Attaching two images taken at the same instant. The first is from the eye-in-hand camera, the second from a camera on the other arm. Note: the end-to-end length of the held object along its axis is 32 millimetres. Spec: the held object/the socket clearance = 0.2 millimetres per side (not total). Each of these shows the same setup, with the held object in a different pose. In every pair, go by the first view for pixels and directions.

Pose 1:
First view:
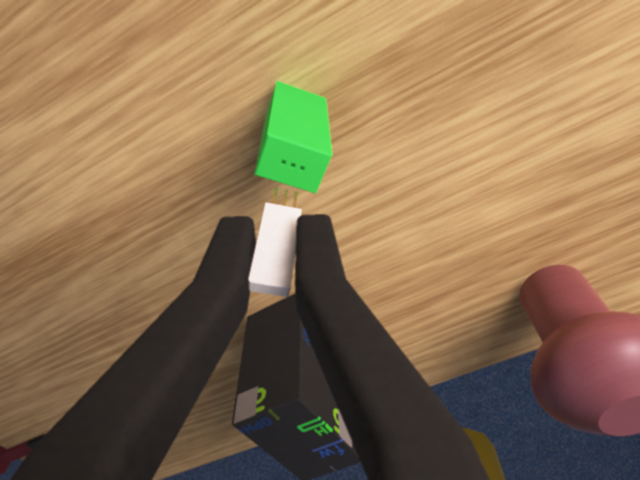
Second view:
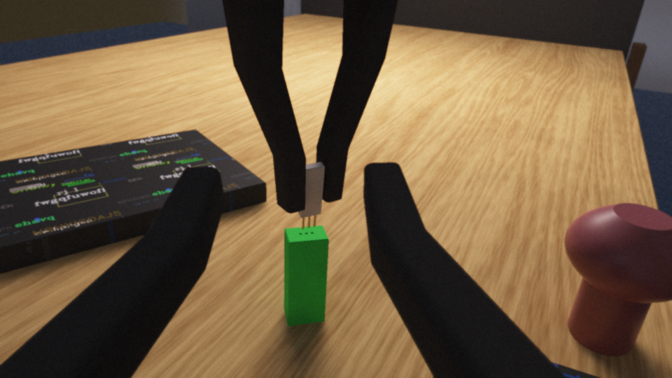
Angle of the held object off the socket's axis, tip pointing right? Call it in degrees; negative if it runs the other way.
4
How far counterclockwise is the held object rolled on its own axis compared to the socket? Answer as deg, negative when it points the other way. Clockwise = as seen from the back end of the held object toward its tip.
9
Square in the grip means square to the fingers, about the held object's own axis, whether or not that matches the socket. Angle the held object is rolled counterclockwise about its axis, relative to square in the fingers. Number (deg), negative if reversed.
-11
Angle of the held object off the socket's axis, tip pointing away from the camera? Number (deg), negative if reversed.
-11
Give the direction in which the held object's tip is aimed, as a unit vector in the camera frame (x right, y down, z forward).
[0.07, -0.71, 0.70]

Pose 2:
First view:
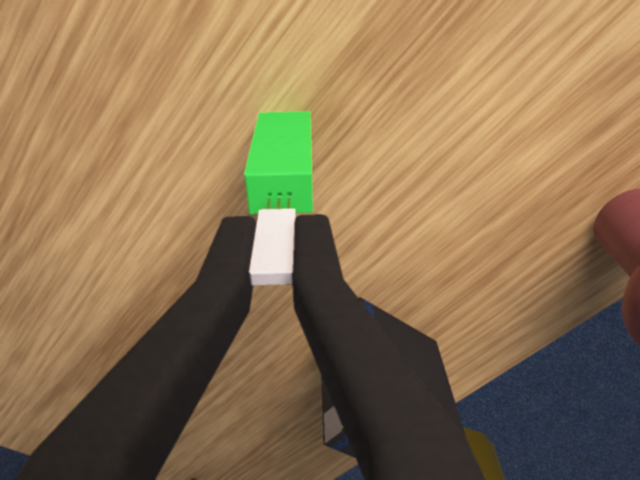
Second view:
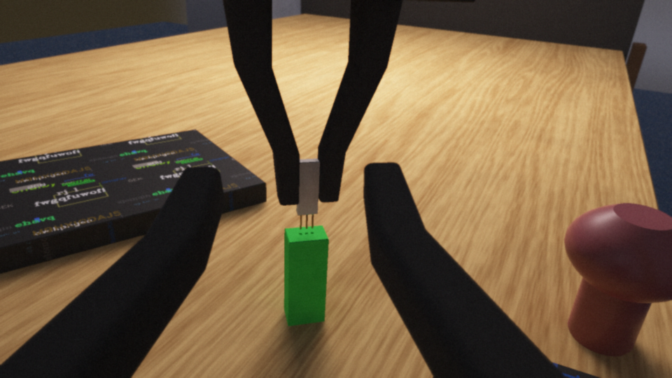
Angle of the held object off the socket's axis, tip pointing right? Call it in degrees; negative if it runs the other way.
0
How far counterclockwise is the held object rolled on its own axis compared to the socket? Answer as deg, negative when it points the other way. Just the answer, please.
0
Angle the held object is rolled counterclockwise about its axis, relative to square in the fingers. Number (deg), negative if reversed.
0
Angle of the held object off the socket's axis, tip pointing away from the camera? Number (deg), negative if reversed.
0
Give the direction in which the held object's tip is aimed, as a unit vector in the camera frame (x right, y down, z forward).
[-0.02, -0.57, 0.82]

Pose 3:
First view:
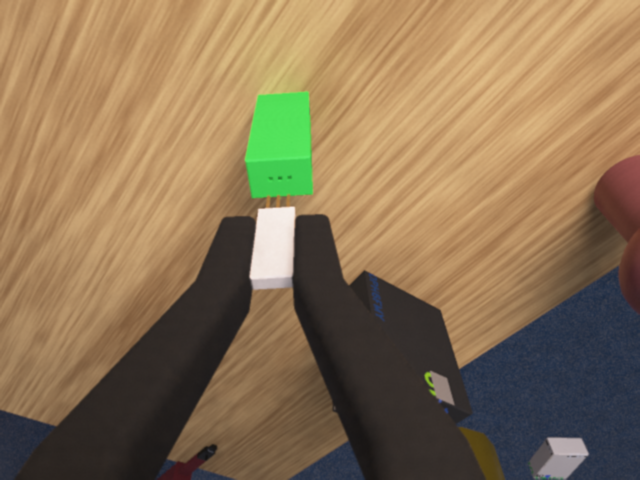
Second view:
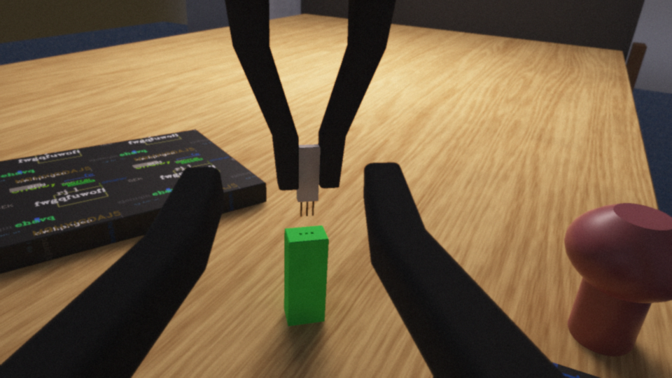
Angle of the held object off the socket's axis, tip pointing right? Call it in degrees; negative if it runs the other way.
0
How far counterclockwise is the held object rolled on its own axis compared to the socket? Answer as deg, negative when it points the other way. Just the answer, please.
0
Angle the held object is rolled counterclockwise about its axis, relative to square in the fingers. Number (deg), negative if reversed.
2
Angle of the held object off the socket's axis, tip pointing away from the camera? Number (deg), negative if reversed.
0
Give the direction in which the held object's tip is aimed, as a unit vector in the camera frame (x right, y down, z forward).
[-0.02, -0.63, 0.78]
